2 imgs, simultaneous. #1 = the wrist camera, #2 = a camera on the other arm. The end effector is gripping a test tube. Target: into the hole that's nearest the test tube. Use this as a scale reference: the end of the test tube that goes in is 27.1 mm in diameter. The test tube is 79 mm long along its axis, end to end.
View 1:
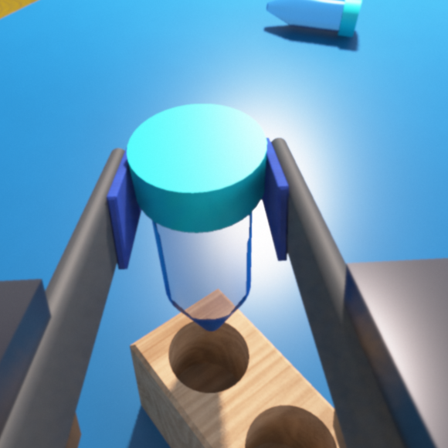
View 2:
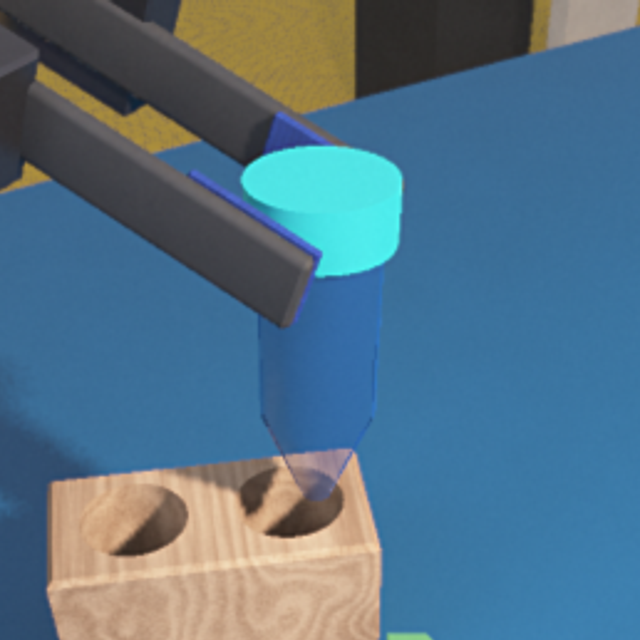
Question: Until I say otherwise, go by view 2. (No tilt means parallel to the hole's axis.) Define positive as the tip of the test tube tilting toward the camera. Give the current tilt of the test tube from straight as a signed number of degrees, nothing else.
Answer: 3
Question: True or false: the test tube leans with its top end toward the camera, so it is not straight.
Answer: False
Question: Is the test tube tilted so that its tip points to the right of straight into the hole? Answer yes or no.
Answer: no
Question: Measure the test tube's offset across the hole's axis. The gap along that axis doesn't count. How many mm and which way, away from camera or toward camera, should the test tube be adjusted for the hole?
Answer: 5.1 mm away from the camera.
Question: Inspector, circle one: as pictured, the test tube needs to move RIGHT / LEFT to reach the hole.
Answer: Left
